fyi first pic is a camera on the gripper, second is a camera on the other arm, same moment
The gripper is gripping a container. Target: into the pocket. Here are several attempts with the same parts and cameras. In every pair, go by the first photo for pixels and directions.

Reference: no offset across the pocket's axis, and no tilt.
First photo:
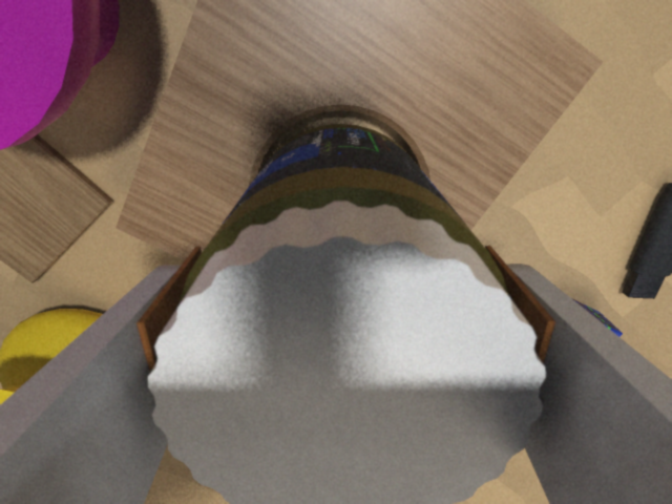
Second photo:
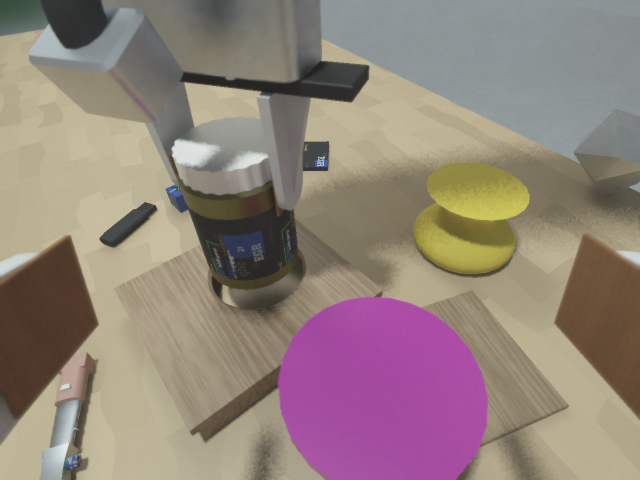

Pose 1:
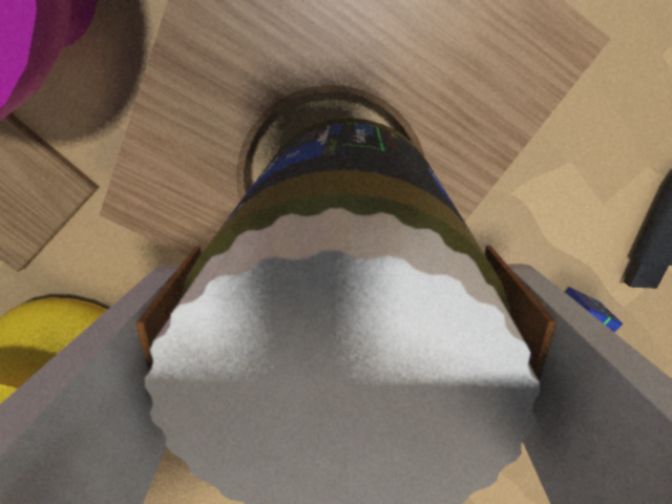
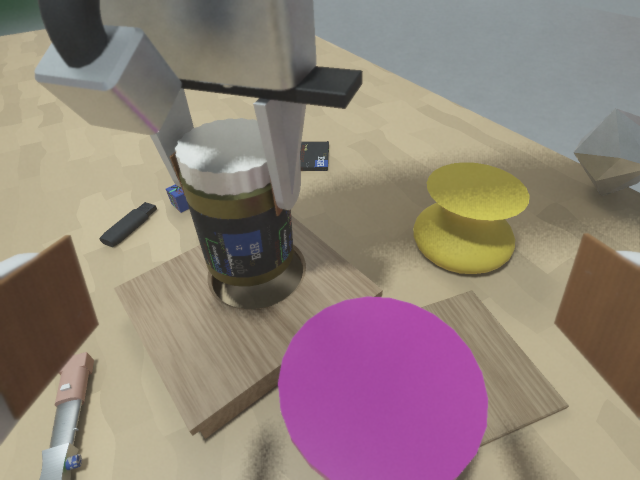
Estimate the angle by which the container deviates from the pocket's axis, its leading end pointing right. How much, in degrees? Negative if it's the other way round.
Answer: 3
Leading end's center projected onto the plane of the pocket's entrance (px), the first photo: (347, 198)

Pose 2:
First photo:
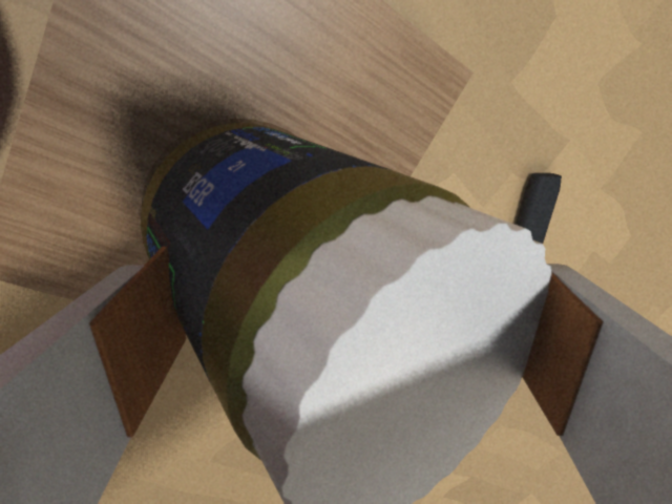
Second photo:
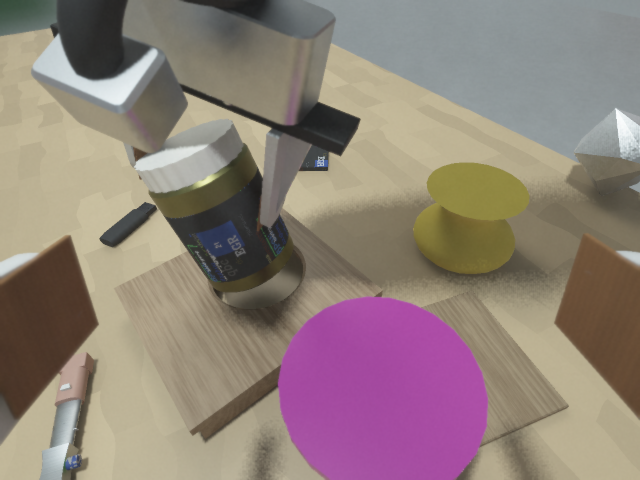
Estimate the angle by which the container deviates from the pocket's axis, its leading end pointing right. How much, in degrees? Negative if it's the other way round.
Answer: -18
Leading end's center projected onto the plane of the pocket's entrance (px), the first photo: (239, 204)

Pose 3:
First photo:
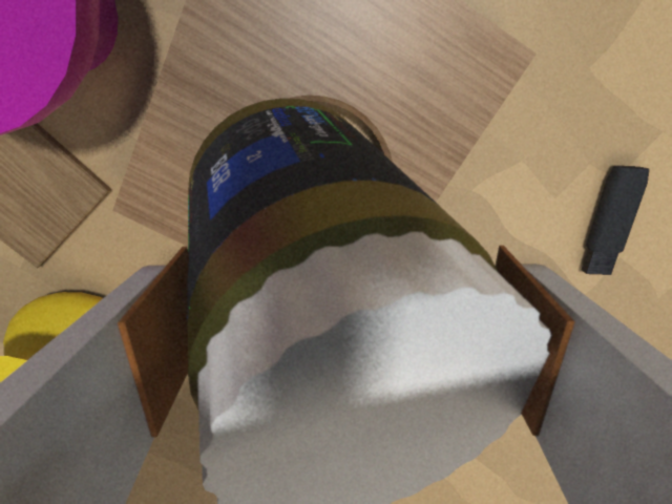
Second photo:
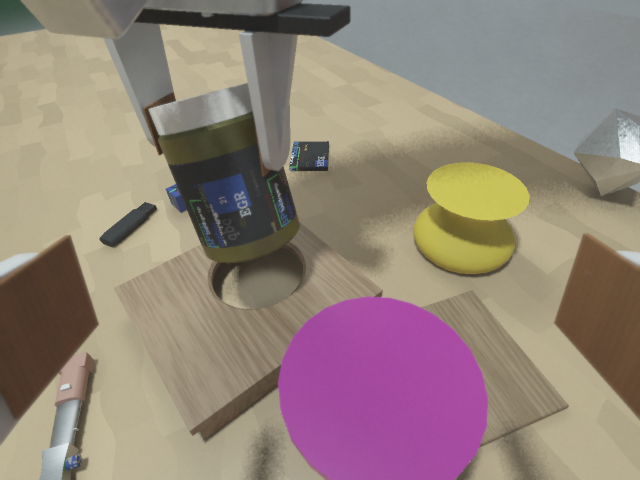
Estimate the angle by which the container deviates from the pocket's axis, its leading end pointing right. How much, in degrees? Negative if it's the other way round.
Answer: -17
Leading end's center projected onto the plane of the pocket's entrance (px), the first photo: (295, 170)

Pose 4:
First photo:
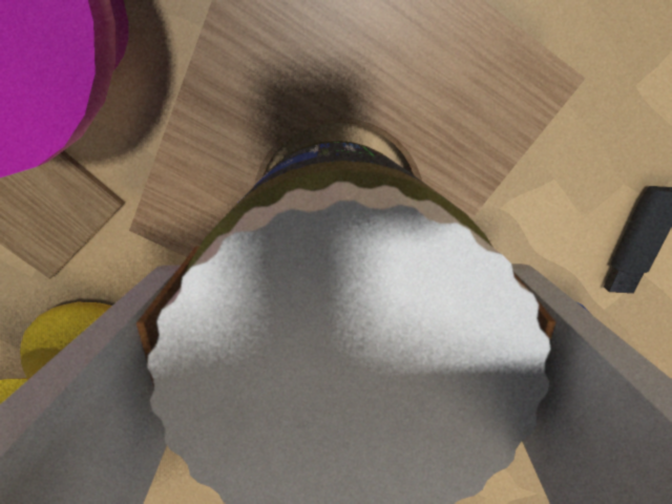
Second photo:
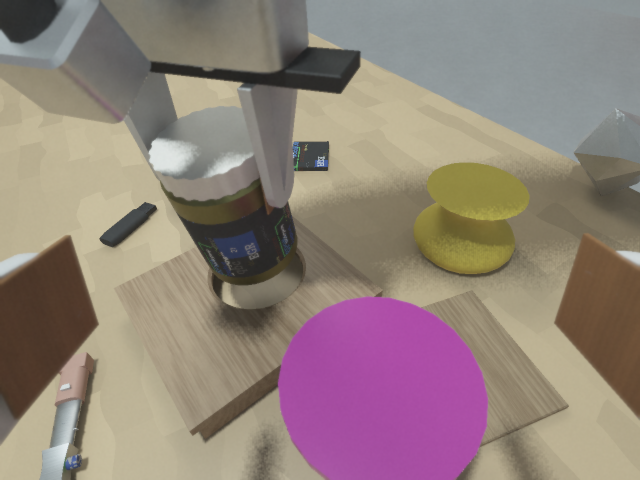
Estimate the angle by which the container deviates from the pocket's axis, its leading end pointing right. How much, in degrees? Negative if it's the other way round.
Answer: -2
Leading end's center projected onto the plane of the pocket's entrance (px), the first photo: (335, 205)

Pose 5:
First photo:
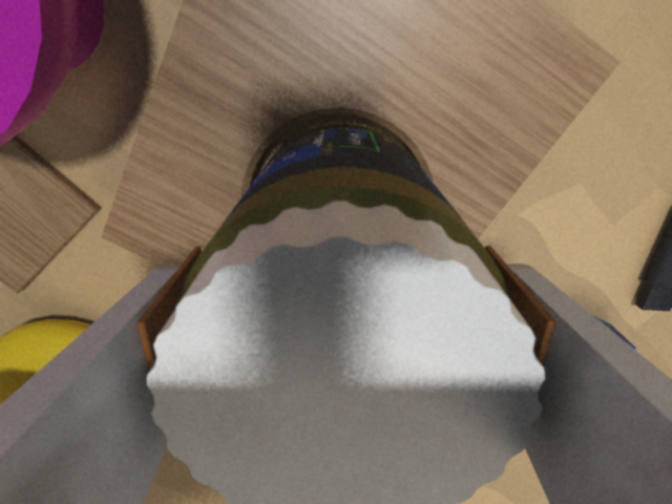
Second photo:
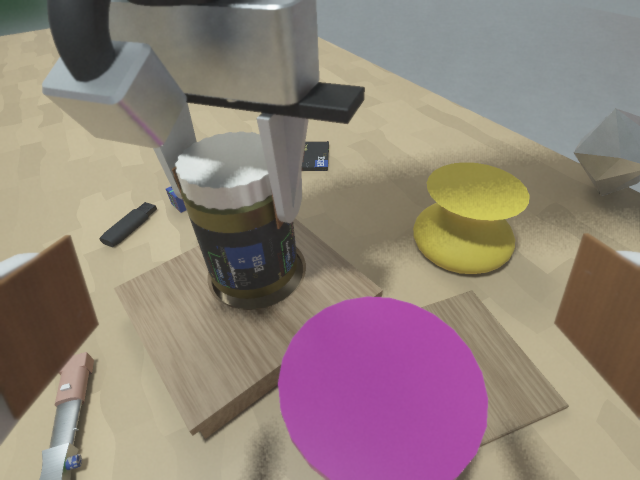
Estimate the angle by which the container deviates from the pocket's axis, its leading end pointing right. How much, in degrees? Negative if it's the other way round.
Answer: 0
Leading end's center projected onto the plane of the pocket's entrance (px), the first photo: (342, 209)
